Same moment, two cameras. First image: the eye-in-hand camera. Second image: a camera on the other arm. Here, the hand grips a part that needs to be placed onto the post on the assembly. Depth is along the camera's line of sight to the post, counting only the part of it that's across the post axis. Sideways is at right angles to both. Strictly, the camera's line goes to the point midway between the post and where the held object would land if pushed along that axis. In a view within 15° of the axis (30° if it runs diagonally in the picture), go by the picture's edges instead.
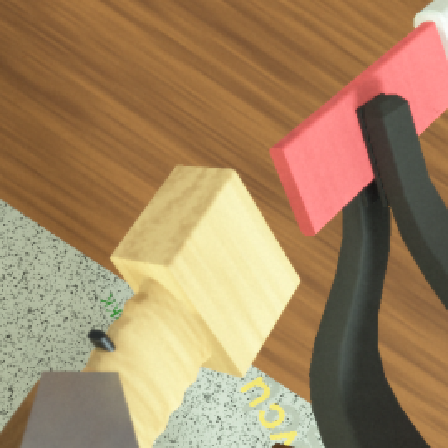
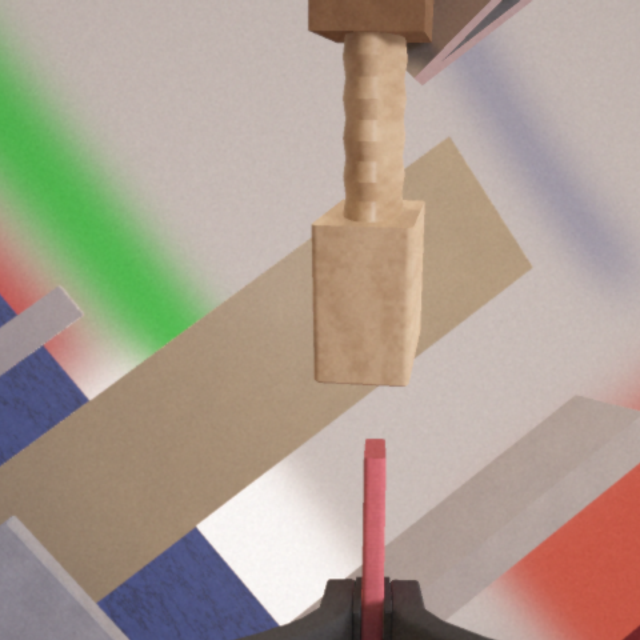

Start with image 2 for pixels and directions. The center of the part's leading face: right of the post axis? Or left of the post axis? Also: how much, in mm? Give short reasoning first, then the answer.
Leading end at [372, 353], post at [375, 447]
Gap along the axis ≈ 14.1 mm
Pushed straight on, it lands at [371, 445]
Its miss has a component of 4.2 px left
Scale that way ≈ 6.56 px/mm
Offset = 4.2 / 6.56 = 0.6 mm
So: 0.6 mm left

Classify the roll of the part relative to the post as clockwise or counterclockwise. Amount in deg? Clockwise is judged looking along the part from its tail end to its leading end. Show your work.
Across its leading end, its midline runs from [330, 351] to [415, 355]
Matched to the post, that would run from [329, 353] to [415, 354]
So it's rolled about 6° clockwise
So: 6° clockwise

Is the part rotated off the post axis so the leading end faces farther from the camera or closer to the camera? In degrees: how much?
16° farther

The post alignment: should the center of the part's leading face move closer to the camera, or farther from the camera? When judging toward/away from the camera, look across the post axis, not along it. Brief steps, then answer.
Image 2: leading end at [372, 353], post at [375, 447]
Image 1: leading end at [239, 223], post at [292, 192]
Let g be the gap along the axis, d the offset away from image 2's camera, and s the offset to the right in image 2
s ≈ -0.6 mm
In image 2 it looks 14.2 mm out along the axis: 0.99 g + 0.16 d = 14.2
In image 1 it looks -2.0 mm across the axis (down is positive): -0.86 d + 0.51 s = -2.0
Solving: g = 14.0 mm, d = 2.0 mm
So: Closer
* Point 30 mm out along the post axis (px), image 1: [188, 284]
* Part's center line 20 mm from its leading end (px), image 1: [180, 312]
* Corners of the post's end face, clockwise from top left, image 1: [267, 148], [281, 147], [316, 235], [302, 235]
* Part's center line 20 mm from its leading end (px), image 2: [373, 219]
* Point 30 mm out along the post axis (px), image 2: [378, 245]
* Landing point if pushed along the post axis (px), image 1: [285, 182]

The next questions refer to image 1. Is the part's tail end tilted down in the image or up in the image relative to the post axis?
Down

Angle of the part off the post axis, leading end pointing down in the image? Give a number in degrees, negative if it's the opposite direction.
-13
